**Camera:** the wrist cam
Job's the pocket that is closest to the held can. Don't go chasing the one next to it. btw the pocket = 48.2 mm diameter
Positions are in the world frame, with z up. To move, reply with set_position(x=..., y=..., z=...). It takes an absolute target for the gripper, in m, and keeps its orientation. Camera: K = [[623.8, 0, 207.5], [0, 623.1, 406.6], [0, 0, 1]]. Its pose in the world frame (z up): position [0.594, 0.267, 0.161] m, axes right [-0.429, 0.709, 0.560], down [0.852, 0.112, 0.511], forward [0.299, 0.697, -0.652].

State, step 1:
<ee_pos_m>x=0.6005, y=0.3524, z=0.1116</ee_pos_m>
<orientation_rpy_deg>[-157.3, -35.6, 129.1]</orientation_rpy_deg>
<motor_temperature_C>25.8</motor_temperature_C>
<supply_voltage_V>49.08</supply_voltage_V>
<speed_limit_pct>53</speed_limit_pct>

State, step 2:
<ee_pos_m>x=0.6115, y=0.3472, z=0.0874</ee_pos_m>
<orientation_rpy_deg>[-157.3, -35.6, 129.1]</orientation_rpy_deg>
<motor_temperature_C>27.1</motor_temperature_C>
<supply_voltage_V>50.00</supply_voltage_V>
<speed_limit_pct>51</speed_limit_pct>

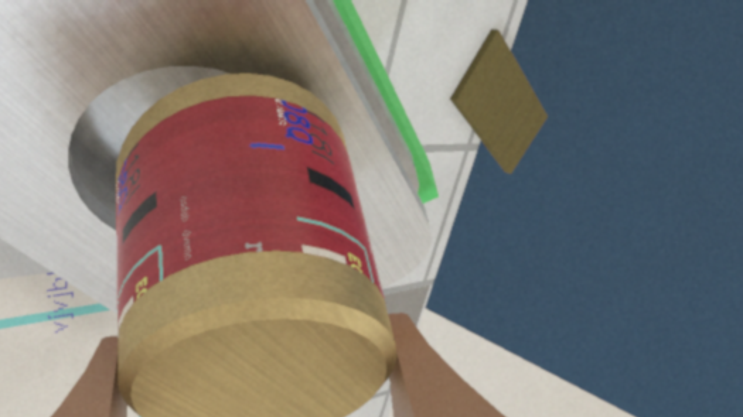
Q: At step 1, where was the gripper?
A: x=0.6005, y=0.3524, z=0.1116

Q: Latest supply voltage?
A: 50.00 V

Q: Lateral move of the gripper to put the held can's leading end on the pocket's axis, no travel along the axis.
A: set_position(x=0.6181, y=0.3433, z=0.0811)
